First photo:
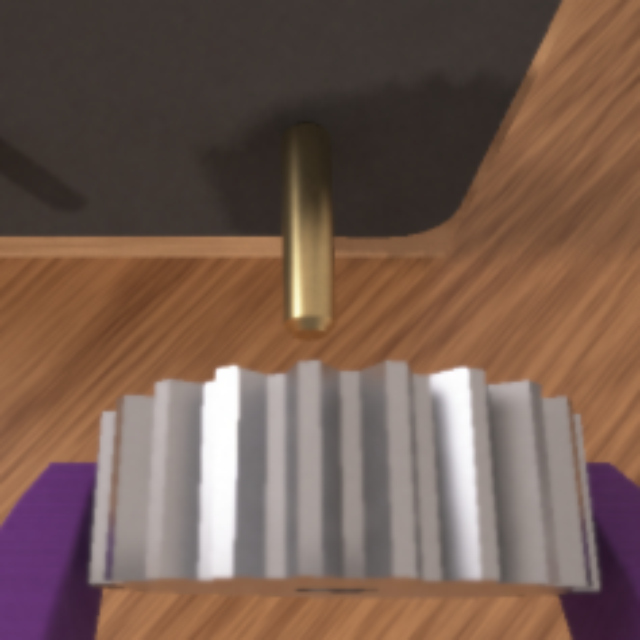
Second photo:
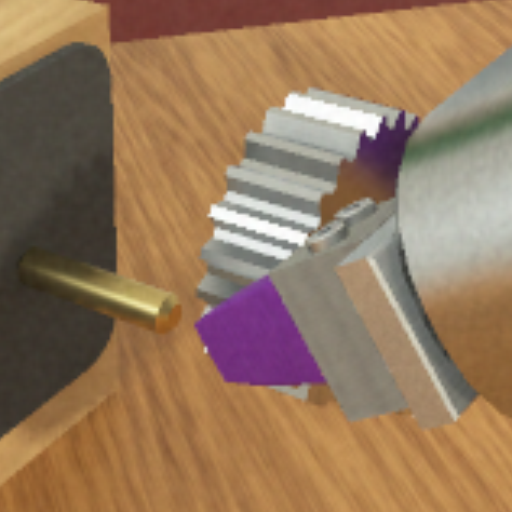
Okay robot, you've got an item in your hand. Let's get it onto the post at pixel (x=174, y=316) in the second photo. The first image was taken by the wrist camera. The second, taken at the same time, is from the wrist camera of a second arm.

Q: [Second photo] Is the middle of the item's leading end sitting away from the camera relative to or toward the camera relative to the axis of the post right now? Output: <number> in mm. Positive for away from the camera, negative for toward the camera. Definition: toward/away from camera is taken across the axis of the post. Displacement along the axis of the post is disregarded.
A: -12.9
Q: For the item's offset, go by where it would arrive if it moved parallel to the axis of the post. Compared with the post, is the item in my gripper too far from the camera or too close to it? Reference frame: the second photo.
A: It's too close to the camera.
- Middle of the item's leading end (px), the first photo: [332, 435]
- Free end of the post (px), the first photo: [309, 335]
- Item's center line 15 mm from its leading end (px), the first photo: [334, 577]
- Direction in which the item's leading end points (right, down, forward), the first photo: [0.01, -0.96, 0.29]
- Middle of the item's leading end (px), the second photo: [278, 233]
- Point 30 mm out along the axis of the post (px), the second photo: [322, 368]
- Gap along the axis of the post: 20.5 mm
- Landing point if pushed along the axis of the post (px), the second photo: [175, 202]
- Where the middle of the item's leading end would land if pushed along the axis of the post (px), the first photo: [327, 263]
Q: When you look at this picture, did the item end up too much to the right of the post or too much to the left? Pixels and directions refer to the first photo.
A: right
